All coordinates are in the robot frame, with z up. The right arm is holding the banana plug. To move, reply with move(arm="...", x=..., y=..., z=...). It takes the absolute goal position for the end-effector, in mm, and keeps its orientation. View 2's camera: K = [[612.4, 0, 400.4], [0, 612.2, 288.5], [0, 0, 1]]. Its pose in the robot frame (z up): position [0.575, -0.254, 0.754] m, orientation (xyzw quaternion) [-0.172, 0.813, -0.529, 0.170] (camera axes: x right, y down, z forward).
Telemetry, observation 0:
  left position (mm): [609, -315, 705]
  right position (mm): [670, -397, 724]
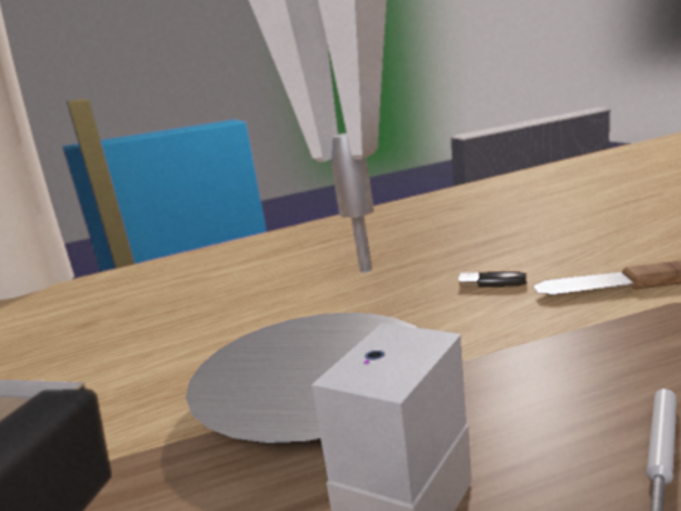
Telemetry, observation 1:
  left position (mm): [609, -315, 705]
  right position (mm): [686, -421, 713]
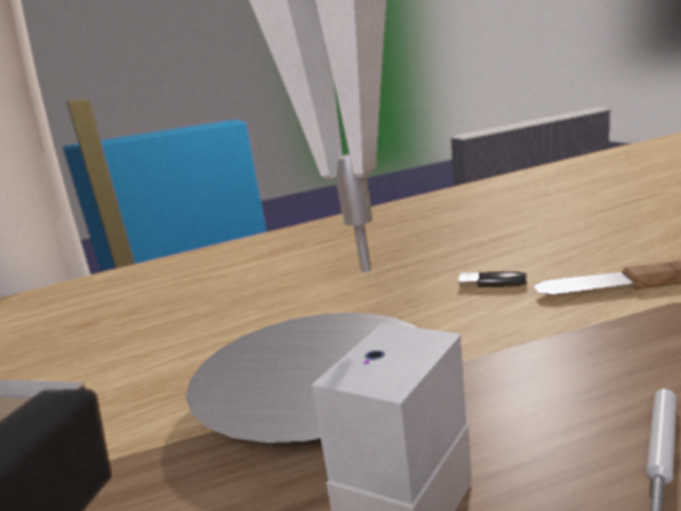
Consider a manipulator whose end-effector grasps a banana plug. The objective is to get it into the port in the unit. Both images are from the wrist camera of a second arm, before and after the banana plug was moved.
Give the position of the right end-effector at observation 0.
[670, -397, 724]

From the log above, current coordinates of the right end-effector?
[686, -421, 713]

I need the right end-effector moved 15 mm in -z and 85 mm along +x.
move(arm="right", x=771, y=-421, z=698)
